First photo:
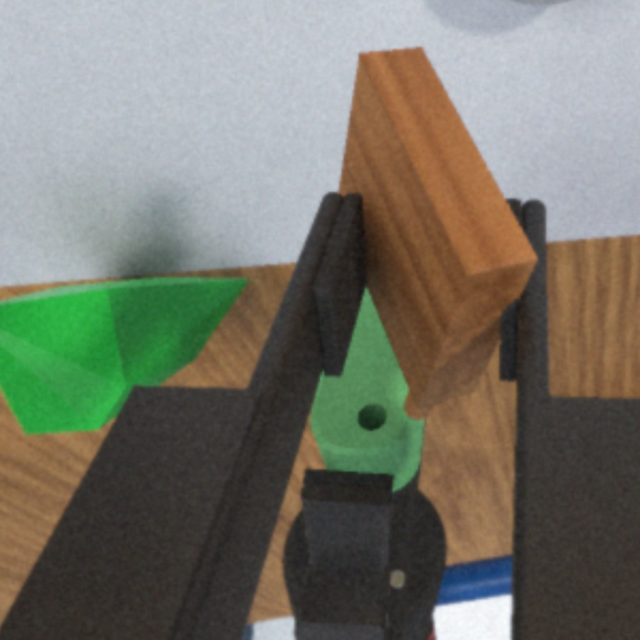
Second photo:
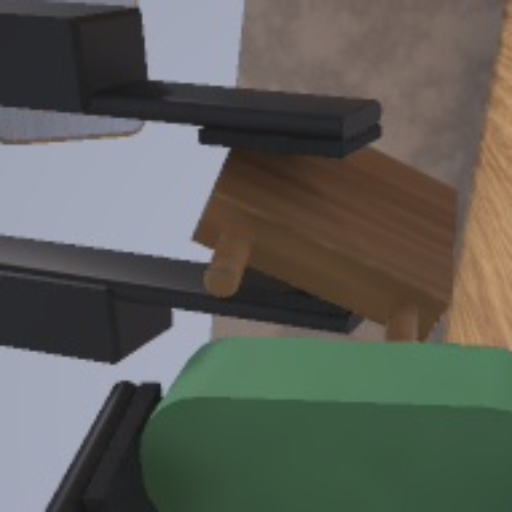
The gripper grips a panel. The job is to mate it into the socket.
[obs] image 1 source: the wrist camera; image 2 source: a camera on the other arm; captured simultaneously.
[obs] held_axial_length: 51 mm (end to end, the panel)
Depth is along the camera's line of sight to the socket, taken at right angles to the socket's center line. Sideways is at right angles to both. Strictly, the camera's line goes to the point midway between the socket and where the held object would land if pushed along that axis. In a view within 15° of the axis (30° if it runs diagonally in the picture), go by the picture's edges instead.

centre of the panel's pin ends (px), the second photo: (311, 324)
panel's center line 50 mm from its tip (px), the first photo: (442, 150)
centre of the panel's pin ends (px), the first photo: (389, 340)
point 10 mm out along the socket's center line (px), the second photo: (349, 358)
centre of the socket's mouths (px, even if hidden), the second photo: (339, 388)
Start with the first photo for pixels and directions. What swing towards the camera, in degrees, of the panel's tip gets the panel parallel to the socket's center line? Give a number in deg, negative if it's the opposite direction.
4
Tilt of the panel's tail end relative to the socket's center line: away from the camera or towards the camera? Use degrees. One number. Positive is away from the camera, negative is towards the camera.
-4
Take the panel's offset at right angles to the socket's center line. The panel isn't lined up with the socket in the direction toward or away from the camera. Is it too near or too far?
Too near
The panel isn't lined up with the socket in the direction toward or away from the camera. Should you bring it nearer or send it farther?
Farther
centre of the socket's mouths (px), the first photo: (381, 352)
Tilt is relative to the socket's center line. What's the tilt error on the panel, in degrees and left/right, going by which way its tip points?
13° left
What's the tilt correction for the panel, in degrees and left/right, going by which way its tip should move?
13° right
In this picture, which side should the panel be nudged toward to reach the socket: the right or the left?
It should be nudged toward the left.
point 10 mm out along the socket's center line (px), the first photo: (376, 324)
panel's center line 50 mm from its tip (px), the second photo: (348, 163)
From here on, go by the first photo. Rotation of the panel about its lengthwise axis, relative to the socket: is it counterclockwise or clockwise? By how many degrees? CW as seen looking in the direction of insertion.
counterclockwise, 27 degrees
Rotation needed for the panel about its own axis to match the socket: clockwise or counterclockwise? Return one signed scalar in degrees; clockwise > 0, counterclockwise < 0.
27
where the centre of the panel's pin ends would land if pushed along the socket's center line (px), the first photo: (396, 379)
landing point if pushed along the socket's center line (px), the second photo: (295, 363)
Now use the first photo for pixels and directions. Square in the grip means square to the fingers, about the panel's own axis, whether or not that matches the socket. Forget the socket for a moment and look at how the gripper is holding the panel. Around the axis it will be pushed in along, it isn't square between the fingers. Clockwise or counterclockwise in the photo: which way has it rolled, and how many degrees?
counterclockwise, 27 degrees
